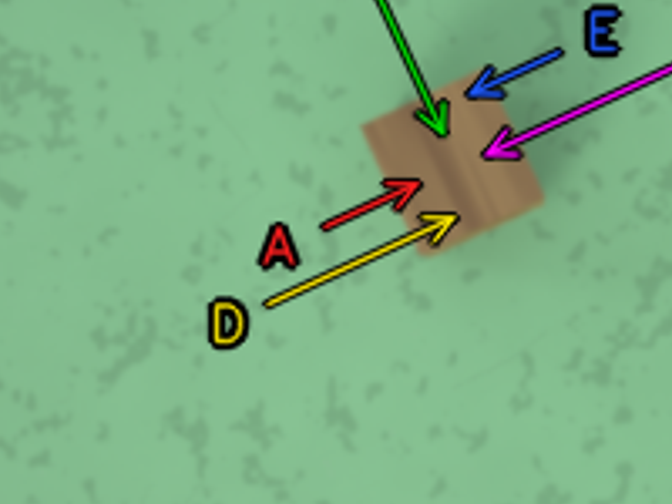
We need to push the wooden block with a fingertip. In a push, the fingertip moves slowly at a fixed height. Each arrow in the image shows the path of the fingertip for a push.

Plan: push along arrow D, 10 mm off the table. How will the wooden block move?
It slides, and turns counterclockwise by about 30° (seen from above).
